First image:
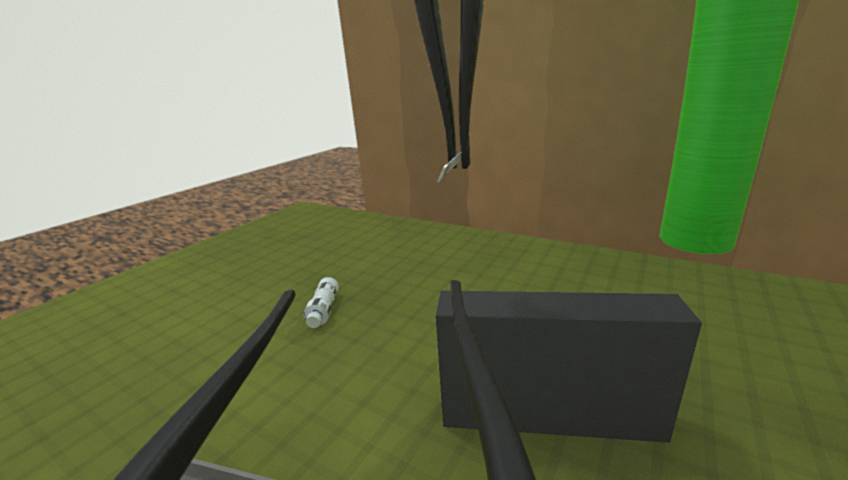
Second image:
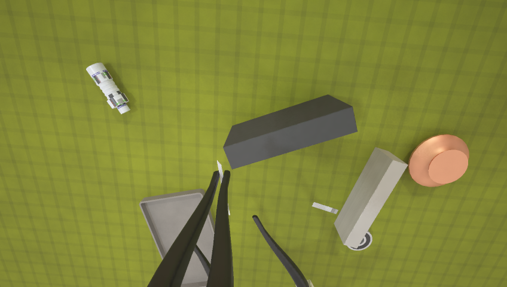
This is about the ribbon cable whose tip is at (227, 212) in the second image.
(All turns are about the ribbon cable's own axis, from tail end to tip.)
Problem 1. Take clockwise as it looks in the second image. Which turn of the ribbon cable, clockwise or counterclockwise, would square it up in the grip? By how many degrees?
Clockwise, 28 deg

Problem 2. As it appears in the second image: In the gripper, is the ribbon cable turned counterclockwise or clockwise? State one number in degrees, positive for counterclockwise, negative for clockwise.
28

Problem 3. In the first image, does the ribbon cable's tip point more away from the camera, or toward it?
Toward

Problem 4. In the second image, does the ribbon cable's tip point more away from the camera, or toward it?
Away
